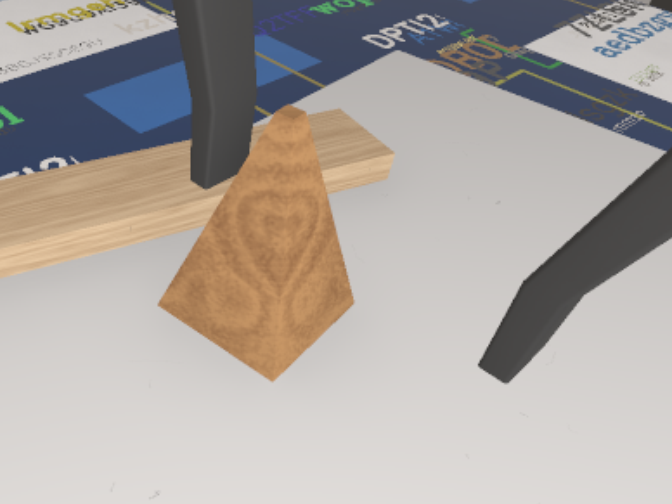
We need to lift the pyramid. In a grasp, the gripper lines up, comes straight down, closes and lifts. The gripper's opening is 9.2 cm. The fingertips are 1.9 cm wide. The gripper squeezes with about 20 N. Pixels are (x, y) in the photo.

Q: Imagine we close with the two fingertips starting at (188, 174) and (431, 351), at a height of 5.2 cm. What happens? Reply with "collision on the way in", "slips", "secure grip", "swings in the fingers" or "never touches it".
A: slips
